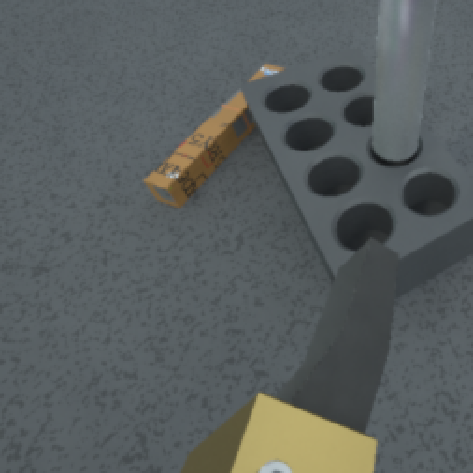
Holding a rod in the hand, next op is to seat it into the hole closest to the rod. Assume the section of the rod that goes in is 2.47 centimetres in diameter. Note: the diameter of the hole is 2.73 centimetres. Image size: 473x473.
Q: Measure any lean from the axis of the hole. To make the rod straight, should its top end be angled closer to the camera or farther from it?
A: It should be angled closer to the camera.

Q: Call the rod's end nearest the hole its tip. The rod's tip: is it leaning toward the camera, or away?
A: toward

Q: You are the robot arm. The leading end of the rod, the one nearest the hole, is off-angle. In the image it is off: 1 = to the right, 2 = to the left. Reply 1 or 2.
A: 2
